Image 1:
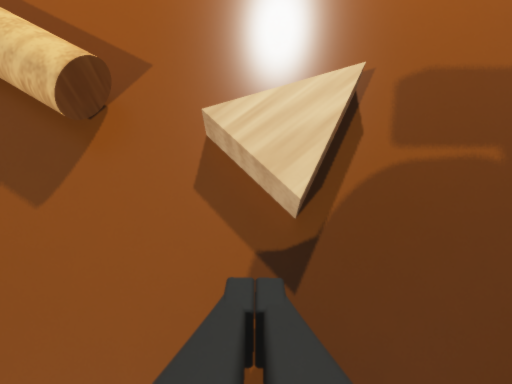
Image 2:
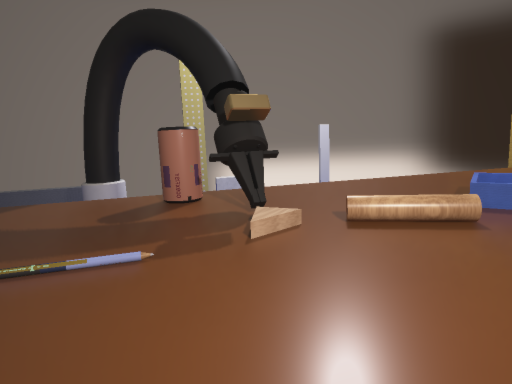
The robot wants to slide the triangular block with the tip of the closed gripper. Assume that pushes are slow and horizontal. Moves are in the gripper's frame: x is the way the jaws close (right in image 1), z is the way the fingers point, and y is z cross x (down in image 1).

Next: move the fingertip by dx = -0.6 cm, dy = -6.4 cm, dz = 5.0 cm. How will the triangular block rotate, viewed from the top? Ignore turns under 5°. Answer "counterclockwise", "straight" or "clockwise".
clockwise

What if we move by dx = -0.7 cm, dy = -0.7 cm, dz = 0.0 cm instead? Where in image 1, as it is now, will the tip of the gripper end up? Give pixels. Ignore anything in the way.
(231, 280)
